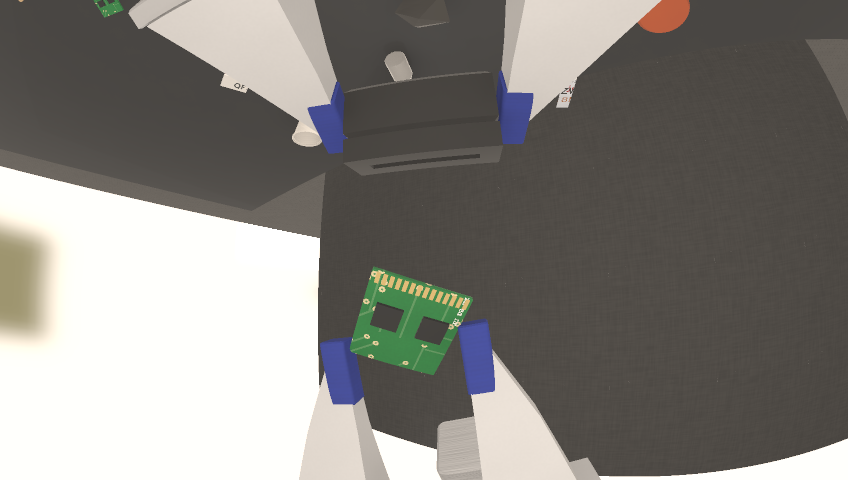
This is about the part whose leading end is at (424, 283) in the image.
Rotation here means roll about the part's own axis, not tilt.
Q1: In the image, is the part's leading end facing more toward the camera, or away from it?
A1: Toward
